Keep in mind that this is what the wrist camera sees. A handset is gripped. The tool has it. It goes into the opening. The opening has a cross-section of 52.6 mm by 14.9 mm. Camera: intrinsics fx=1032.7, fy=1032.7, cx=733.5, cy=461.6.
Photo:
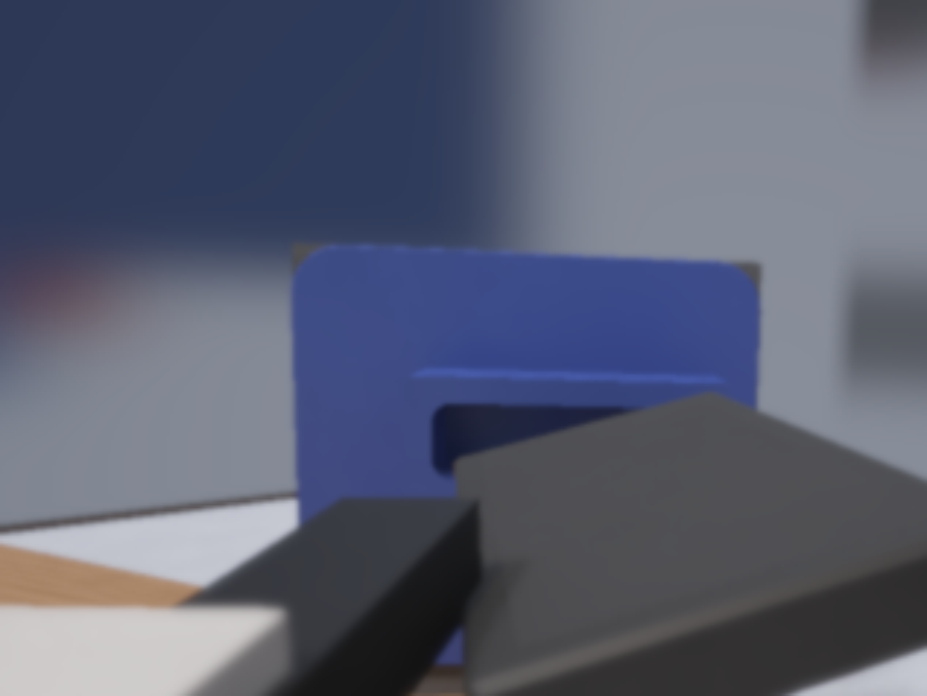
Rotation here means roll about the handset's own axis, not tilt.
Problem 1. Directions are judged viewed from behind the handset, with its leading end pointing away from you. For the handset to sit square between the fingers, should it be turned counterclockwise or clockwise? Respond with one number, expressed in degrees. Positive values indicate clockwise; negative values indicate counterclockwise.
+13.8
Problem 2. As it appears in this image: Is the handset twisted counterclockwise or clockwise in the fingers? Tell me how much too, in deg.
Counterclockwise, 13.8 degrees
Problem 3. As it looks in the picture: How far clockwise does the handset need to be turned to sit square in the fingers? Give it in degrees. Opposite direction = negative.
+13.8
